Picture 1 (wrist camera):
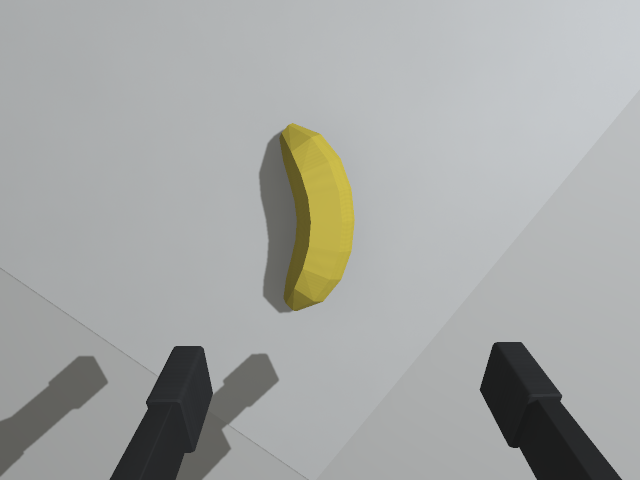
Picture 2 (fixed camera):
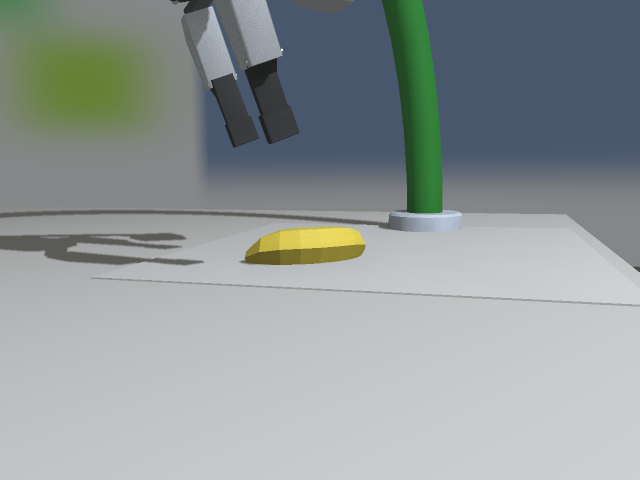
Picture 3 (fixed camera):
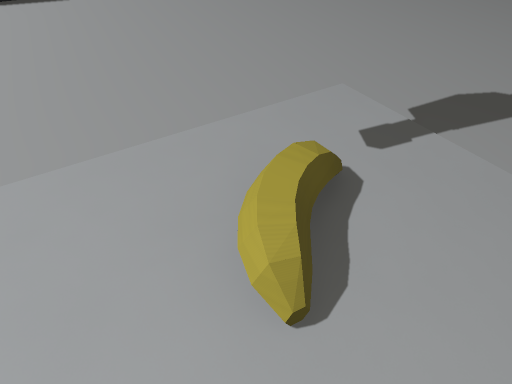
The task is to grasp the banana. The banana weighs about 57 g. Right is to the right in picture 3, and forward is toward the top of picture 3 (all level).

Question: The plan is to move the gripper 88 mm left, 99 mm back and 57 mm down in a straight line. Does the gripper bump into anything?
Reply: No.
